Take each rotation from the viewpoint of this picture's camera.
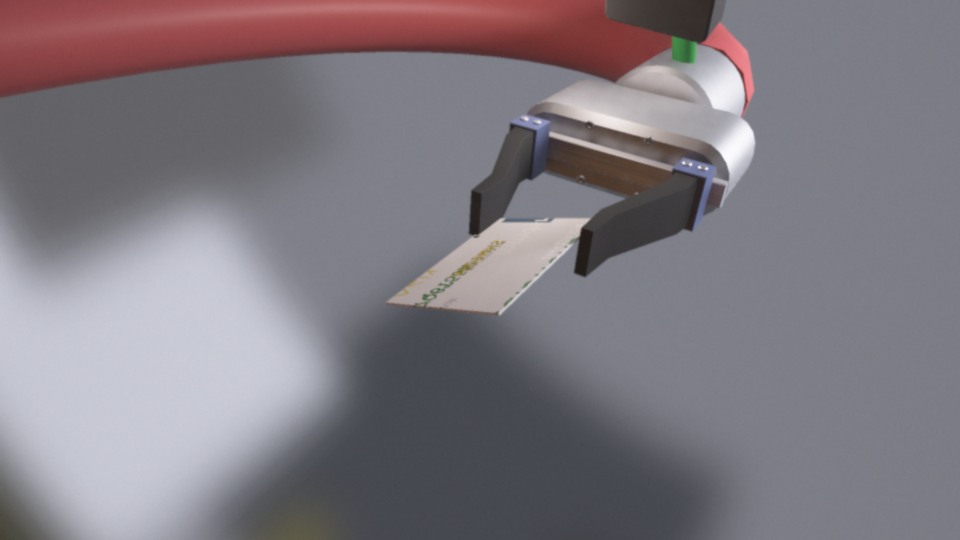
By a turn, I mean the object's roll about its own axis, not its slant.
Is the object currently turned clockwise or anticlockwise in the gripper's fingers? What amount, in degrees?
Anticlockwise, 19.2 degrees

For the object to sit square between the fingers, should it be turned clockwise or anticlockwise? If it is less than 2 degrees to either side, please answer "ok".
Clockwise
